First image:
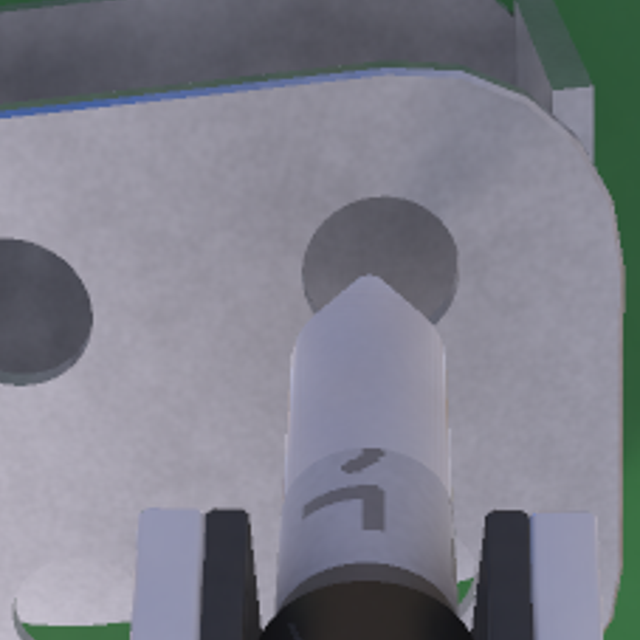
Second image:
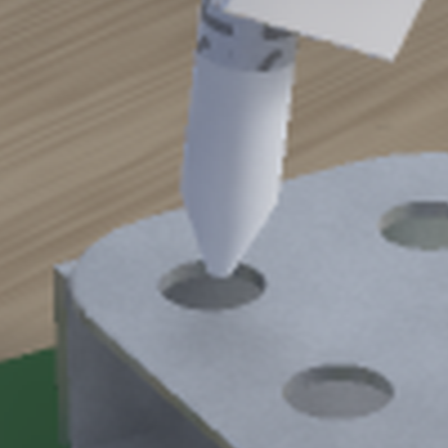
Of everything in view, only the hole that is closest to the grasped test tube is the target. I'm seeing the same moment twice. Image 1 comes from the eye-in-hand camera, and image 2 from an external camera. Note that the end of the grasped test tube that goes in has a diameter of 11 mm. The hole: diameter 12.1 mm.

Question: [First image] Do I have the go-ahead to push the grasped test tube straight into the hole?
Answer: No. Tilt the grasped test tube's back end 4° right and 6° to the near side, pivoting on its tip. Shift the grasped test tube 1.1 mm right. Then slide it straight in.
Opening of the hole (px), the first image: (381,273)
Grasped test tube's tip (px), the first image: (369,291)
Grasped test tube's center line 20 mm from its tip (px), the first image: (367,446)
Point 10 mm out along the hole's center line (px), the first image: (389,331)
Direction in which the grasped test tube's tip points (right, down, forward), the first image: [0.02, -0.71, 0.71]
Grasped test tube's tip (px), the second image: (219,271)
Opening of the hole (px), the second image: (212,285)
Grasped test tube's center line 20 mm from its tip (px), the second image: (238,112)
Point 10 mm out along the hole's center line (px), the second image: (210,205)
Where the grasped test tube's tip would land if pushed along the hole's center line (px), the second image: (219,288)
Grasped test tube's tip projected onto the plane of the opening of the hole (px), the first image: (367,279)
